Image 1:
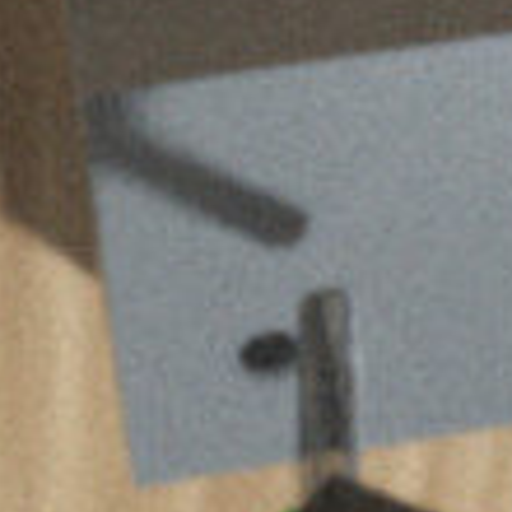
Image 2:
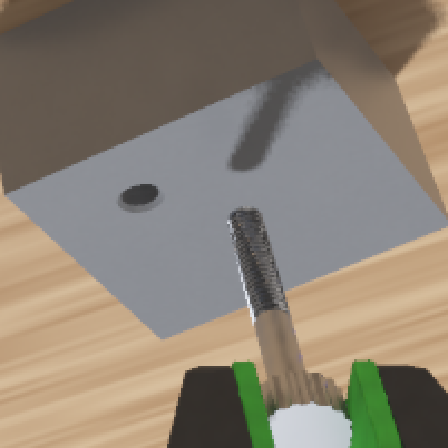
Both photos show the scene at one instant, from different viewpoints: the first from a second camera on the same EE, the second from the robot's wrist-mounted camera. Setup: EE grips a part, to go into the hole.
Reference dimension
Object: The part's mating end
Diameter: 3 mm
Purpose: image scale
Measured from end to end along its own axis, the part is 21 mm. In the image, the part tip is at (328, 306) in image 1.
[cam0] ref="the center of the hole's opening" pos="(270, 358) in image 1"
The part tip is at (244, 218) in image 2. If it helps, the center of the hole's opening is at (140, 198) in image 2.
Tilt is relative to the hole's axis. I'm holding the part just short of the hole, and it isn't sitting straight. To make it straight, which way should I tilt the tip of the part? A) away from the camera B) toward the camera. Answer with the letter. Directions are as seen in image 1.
B
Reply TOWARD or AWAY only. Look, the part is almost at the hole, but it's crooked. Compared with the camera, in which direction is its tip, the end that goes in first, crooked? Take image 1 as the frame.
AWAY
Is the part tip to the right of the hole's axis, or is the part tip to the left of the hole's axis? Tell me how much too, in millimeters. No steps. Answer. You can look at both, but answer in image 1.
3.4 mm right
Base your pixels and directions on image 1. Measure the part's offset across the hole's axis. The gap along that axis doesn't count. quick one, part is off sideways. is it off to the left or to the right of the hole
to the right
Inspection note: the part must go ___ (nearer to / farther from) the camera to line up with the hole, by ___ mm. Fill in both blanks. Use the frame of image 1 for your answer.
Farther from, 7.1 mm
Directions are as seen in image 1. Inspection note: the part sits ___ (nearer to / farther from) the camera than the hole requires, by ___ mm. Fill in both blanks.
Nearer to, 7.1 mm
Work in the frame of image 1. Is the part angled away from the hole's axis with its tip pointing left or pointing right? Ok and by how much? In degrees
10 degrees right
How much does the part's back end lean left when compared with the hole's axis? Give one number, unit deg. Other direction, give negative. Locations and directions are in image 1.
+10
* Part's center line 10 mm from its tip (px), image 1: (329, 463)
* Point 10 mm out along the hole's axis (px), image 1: (306, 509)
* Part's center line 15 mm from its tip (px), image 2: (285, 371)
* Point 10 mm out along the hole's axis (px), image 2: (166, 307)
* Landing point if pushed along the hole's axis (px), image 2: (233, 178)
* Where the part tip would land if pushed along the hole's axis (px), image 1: (313, 250)
